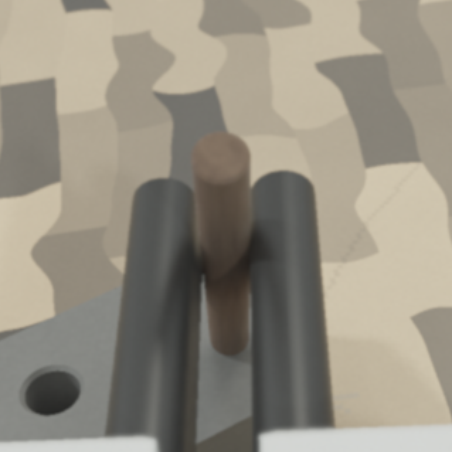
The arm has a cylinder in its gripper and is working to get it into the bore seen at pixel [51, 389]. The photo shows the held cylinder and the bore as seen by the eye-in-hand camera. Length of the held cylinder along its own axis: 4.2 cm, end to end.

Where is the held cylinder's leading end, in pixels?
[229, 337]
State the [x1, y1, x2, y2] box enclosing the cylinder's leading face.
[209, 318, 249, 356]
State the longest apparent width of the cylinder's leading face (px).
40 px
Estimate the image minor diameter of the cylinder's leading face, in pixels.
38 px
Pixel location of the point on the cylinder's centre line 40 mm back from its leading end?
[221, 170]
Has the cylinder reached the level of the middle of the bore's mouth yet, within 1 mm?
yes
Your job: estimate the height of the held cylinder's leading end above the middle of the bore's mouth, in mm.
0.9 mm
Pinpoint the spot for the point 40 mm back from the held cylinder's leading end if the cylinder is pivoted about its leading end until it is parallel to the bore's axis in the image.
[190, 27]
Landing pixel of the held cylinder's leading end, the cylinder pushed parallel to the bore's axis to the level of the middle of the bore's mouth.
[230, 343]
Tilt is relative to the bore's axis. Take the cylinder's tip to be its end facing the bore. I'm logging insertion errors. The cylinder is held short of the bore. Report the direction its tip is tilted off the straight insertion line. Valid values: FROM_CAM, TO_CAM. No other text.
FROM_CAM
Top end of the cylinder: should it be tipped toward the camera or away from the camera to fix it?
away
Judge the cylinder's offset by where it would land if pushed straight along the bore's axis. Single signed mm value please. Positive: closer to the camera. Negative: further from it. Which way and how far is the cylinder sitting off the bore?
-1.0
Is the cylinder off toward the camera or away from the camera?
away from the camera
